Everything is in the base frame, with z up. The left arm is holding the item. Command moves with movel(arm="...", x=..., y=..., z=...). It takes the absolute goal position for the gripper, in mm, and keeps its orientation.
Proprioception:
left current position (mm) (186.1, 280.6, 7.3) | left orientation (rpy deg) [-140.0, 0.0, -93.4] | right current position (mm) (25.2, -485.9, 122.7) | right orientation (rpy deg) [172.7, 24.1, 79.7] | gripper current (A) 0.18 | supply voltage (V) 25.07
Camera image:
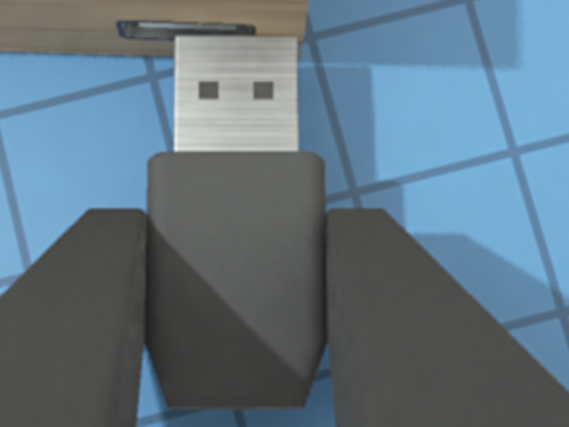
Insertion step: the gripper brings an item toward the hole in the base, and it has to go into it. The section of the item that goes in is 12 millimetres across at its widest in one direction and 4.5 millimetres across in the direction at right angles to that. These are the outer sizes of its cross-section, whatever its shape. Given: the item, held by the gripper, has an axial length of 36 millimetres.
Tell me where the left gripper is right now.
(186.1, 280.6, 7.3)
